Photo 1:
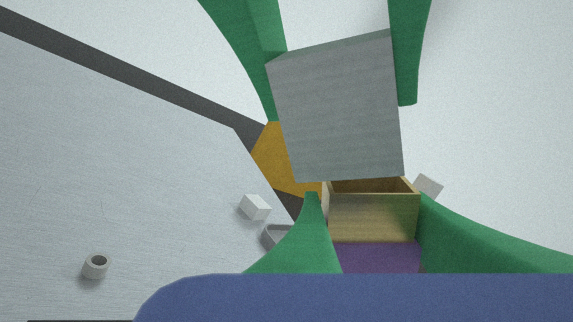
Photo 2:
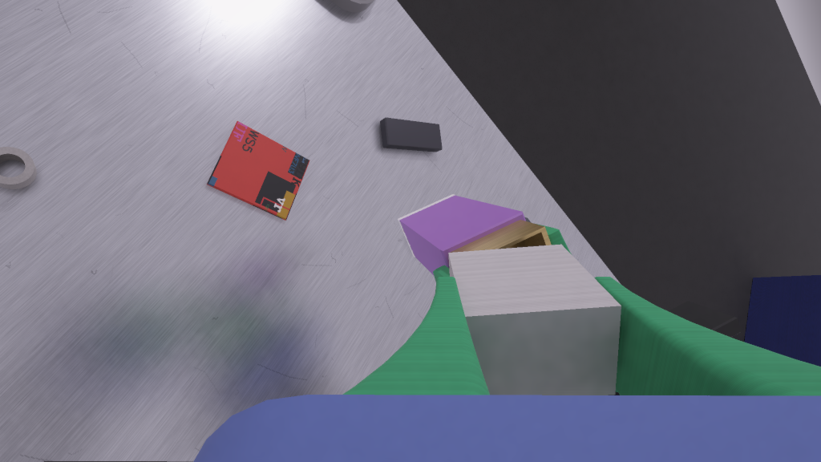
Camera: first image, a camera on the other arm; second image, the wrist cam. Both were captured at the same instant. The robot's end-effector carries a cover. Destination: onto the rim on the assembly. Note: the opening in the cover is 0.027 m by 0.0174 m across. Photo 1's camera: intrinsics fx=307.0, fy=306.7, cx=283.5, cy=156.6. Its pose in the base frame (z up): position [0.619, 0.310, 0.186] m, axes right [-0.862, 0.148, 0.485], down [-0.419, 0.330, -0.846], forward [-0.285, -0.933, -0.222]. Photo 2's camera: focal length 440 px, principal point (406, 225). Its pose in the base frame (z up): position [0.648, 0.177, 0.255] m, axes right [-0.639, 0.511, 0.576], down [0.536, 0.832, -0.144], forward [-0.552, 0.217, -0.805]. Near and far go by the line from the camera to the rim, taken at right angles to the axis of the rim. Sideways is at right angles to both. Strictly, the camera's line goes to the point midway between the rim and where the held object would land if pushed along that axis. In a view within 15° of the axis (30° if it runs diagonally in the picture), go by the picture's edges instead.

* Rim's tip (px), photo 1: (368, 182)
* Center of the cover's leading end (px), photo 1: (350, 163)
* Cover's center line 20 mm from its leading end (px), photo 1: (339, 98)
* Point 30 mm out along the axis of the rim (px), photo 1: (378, 80)
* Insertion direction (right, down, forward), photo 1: [0.00, 0.94, 0.33]
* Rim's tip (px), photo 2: (514, 270)
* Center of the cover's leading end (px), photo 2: (505, 282)
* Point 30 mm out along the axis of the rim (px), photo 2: (574, 303)
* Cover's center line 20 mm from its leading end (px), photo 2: (523, 320)
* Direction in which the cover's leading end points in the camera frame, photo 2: [0.01, -0.30, 0.96]
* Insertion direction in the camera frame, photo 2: [-0.19, -0.14, 0.97]
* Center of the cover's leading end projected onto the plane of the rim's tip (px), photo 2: (496, 277)
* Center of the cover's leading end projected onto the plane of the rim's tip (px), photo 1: (349, 181)
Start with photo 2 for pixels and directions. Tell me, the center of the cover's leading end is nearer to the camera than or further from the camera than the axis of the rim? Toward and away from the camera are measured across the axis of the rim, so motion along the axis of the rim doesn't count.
Nearer
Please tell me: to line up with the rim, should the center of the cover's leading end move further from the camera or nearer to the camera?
Further
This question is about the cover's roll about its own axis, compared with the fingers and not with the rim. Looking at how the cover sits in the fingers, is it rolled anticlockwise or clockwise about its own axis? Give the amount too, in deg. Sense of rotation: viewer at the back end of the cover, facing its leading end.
4.6° anticlockwise
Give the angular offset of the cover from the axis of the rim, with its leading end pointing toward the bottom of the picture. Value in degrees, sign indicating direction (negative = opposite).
-13.7
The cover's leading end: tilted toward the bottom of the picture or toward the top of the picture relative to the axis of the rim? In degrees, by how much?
13.7° up
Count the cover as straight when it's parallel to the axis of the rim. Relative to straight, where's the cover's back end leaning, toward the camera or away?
It's leaning toward the camera.
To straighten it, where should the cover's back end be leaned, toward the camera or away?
It should be leaned away from the camera.
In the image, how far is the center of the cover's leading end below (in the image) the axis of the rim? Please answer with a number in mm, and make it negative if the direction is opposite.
4.2
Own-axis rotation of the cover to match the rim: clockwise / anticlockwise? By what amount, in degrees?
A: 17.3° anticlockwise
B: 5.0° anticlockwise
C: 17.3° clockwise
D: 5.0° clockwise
A
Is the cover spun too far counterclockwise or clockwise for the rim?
Clockwise
